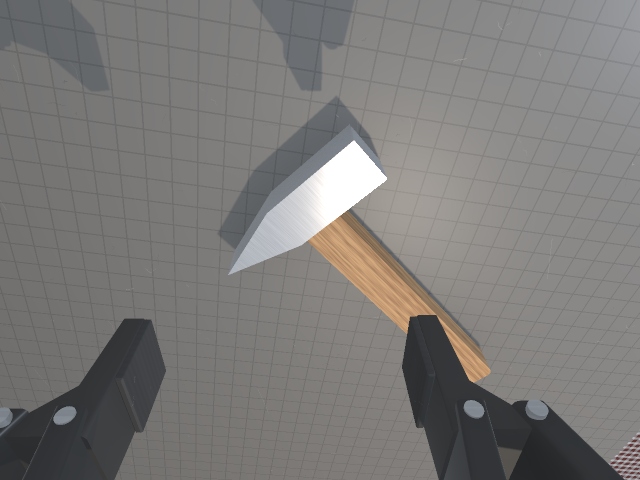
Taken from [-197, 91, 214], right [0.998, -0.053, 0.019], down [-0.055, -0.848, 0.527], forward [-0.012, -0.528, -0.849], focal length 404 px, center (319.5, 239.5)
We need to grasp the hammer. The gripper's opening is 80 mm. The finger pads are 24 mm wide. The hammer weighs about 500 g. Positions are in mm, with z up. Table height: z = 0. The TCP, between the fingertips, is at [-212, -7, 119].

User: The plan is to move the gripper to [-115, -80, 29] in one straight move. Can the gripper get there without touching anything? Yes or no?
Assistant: Yes

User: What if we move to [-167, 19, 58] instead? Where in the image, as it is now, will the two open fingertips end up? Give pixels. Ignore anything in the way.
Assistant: [297, 187] and [486, 186]

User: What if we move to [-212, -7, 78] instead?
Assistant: [191, 269] and [385, 267]

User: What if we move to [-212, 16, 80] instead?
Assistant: [176, 224] and [388, 222]

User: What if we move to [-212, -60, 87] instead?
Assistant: [212, 374] and [384, 371]

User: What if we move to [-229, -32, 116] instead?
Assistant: [135, 388] and [354, 385]

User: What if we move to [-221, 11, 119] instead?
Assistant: [114, 304] and [379, 302]

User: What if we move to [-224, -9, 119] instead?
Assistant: [125, 352] and [369, 348]

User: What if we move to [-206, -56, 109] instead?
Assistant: [215, 410] and [409, 407]
